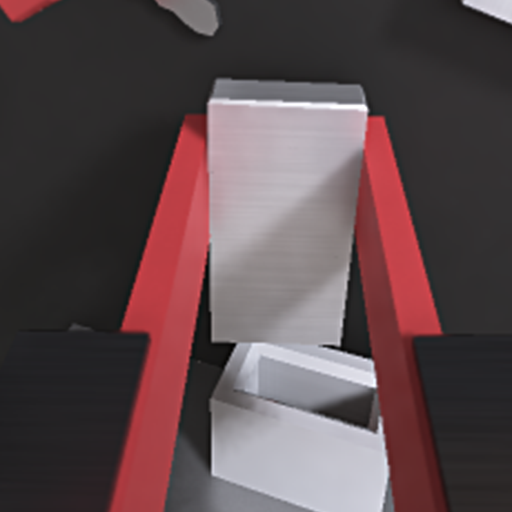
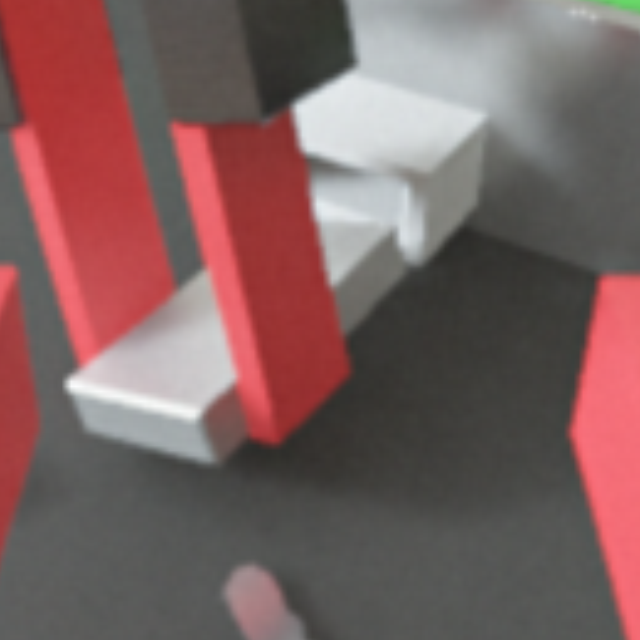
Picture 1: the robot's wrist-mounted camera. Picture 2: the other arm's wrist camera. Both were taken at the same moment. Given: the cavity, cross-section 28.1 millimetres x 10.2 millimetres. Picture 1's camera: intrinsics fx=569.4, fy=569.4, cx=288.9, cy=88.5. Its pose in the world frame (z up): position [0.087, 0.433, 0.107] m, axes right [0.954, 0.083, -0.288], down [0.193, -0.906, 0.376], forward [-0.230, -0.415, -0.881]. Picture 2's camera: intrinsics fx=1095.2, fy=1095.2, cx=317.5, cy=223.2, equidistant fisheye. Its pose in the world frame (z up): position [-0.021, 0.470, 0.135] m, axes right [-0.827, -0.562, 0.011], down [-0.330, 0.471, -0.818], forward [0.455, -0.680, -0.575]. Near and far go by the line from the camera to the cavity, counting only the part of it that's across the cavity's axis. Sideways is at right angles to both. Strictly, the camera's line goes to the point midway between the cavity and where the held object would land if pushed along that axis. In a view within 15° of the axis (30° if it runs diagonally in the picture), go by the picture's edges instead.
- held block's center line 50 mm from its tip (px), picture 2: (168, 395)
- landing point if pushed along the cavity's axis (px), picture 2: (373, 207)
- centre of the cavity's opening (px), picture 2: (334, 190)
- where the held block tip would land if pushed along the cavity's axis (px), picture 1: (274, 369)
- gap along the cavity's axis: 12.7 mm
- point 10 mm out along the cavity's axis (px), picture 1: (313, 350)
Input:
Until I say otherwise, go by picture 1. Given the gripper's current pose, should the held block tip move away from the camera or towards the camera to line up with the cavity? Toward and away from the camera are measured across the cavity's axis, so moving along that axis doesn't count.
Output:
towards
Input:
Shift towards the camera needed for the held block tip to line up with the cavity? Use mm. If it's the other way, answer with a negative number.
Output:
2.9
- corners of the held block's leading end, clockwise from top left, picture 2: (277, 216), (396, 225), (405, 266), (288, 254)
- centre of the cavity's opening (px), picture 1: (310, 383)
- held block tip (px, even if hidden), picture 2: (339, 240)
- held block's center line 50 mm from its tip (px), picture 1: (286, 128)
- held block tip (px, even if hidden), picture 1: (276, 327)
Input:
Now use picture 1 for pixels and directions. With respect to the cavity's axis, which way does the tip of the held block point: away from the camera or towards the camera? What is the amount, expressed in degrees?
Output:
away, 1°
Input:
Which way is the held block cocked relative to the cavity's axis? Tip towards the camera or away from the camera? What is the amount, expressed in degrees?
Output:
away, 1°
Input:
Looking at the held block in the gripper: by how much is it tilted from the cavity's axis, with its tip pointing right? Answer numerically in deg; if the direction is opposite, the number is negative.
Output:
0
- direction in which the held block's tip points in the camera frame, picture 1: [-0.05, 0.90, 0.43]
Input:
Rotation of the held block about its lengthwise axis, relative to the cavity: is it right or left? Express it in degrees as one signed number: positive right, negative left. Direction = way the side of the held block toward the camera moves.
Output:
17
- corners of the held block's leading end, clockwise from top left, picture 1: (218, 311), (334, 315), (336, 345), (214, 341)
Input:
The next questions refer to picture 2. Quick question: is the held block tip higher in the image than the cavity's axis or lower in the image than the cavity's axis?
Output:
lower
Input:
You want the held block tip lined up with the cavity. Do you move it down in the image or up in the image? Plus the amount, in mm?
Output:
up, 7.7 mm
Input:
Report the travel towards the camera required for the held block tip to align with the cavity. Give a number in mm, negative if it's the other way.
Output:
-4.5
